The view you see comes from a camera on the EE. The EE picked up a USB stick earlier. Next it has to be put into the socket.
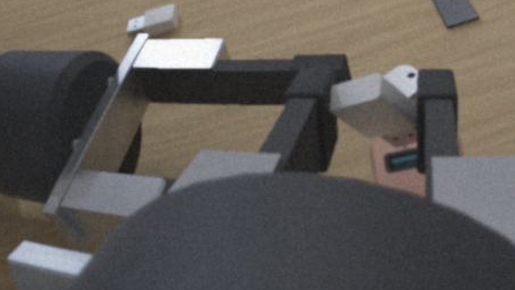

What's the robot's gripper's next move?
Swing the USB stick's back end 22 degrees right, pivoting on its leading end. Turn it 10 degrees counterclockwise, as seen from its back end. Move the USB stick 3.4 mm left. Then guide it straight in.
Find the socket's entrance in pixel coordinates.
[407, 159]
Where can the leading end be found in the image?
[412, 137]
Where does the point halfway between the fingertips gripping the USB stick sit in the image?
[376, 105]
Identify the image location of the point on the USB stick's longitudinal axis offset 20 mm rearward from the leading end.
[377, 110]
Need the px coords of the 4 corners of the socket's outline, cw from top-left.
[386, 156], [425, 148], [428, 162], [388, 170]
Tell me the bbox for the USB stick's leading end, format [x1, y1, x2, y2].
[394, 126, 430, 148]
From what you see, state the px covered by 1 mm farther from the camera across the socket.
2.8
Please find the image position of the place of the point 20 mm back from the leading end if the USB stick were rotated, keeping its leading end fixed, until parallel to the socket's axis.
[402, 102]
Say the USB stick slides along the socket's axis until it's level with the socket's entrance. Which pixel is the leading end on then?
[417, 157]
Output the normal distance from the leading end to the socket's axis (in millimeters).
3.4
